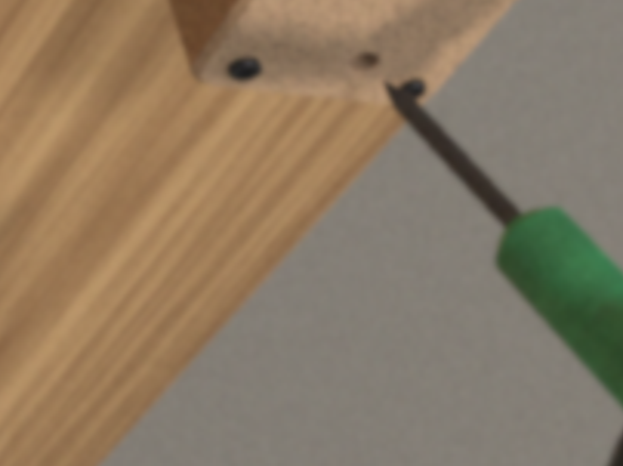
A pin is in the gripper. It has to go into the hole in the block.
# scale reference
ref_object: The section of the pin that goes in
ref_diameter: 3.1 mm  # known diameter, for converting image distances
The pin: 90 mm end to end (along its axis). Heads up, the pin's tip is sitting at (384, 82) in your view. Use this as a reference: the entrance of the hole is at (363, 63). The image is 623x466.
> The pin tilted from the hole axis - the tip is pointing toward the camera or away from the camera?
away

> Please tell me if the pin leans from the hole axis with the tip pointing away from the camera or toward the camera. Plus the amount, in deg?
away, 5°

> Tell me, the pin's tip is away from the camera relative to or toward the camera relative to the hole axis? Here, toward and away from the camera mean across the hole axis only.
away

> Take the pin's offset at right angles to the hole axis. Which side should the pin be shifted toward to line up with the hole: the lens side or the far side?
the lens side

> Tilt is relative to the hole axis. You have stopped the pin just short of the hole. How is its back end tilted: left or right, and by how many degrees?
Right, 16°

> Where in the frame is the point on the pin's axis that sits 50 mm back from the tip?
(607, 321)

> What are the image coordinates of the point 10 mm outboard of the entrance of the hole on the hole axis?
(385, 118)

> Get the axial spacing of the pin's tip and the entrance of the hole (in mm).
3 mm

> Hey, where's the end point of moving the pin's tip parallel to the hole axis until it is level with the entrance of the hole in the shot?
(377, 64)
